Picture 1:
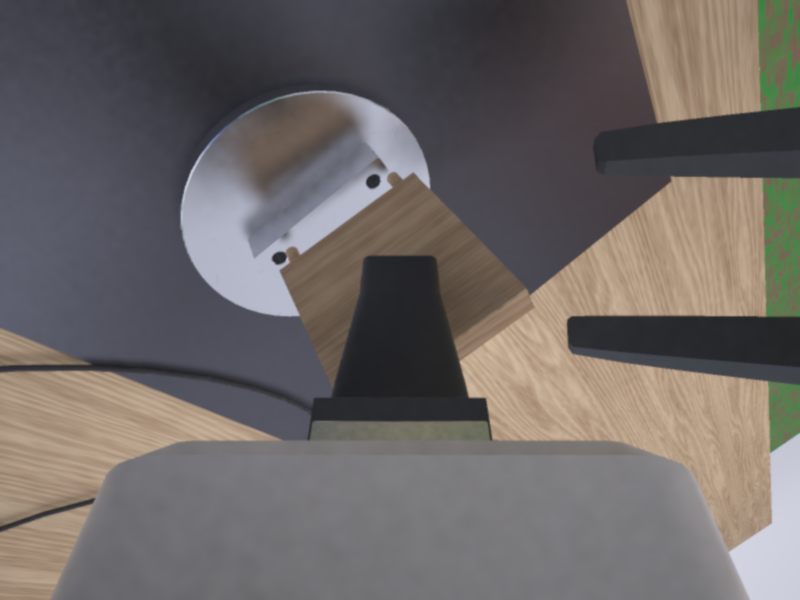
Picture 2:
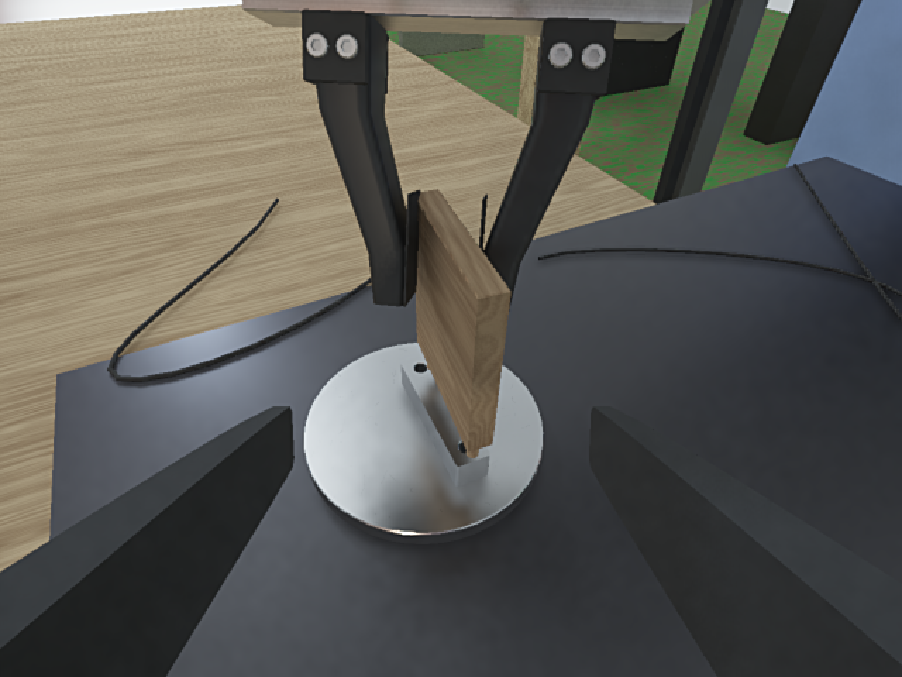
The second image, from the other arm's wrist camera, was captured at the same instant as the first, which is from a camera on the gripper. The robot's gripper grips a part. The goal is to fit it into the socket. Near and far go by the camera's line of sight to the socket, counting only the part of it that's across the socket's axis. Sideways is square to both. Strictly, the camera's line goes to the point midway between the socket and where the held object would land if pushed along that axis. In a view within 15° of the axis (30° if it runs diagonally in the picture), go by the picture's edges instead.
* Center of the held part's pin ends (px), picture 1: (341, 214)
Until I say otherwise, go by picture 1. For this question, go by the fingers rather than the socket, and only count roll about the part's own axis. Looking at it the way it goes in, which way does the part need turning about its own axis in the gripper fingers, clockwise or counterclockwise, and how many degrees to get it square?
27° clockwise
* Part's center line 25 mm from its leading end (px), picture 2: (452, 362)
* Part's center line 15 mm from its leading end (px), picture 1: (356, 235)
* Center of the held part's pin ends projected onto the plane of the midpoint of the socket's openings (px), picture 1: (337, 207)
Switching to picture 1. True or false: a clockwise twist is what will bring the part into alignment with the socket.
False
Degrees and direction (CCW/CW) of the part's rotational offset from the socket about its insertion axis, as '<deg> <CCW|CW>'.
5 CW
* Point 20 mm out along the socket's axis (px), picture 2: (442, 369)
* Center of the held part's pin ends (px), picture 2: (450, 407)
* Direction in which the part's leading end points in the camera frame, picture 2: [-0.01, 0.73, 0.68]
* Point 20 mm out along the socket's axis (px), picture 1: (343, 250)
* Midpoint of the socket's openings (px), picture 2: (441, 404)
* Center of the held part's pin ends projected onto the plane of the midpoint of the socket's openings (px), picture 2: (450, 414)
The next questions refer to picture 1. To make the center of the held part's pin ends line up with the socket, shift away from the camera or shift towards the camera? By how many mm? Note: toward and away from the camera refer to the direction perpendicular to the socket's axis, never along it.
2.2 mm away
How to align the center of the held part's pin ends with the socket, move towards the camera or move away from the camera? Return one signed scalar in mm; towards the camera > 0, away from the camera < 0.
-2.2
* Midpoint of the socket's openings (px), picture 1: (326, 220)
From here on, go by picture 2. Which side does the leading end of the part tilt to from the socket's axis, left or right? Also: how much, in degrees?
0°
